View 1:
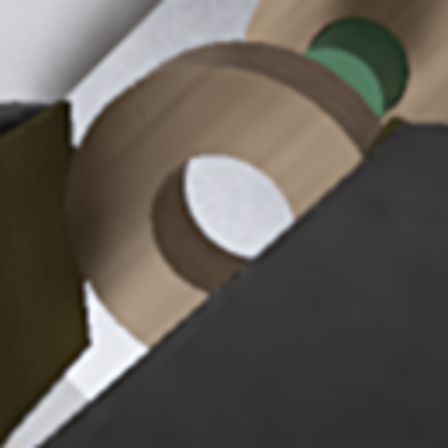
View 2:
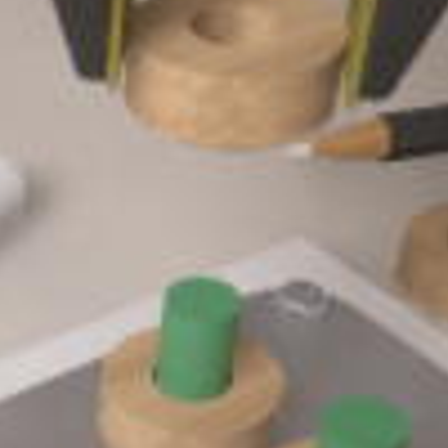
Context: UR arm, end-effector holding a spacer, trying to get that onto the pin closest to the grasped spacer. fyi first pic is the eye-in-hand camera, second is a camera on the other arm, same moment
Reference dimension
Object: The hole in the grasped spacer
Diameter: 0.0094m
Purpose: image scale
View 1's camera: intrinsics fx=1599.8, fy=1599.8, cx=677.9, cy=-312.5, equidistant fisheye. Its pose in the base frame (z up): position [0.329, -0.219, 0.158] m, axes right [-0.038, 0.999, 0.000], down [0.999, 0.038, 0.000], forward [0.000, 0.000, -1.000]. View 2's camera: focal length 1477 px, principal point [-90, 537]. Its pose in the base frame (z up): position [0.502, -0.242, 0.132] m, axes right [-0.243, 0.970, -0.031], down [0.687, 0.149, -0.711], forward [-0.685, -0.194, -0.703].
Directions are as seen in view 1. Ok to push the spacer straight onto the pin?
Yes. It's lined up and straight, so push it straight on.
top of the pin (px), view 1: [330, 100]
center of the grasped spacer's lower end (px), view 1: [253, 191]
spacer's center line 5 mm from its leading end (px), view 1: [232, 215]
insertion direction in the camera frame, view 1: [0.00, 0.00, 1.00]
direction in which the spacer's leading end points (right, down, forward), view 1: [0.00, 0.00, 1.00]
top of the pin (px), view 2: [202, 298]
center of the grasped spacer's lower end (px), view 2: [228, 97]
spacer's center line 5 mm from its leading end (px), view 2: [234, 50]
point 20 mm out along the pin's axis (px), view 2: [224, 136]
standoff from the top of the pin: 24.3 mm
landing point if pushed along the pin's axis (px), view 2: [202, 298]
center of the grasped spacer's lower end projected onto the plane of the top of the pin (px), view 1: [330, 100]
